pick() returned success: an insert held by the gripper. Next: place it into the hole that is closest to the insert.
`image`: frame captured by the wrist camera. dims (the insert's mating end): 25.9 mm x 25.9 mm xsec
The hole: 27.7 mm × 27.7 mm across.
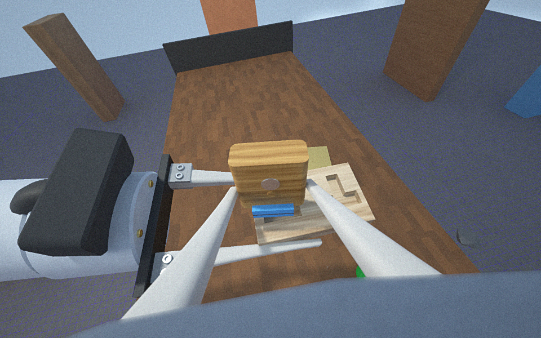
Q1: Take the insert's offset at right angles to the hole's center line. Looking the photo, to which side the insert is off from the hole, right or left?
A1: Left
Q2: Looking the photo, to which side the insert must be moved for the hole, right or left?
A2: Right
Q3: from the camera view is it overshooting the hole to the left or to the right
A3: to the left
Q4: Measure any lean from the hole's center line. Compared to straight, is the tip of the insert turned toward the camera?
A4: Yes
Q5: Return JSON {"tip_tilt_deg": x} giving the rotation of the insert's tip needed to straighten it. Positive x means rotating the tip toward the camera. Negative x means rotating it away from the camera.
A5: {"tip_tilt_deg": -10}
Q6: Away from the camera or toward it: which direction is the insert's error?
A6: Toward the camera.
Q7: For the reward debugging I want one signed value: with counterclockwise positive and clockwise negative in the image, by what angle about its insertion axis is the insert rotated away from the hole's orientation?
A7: -9°
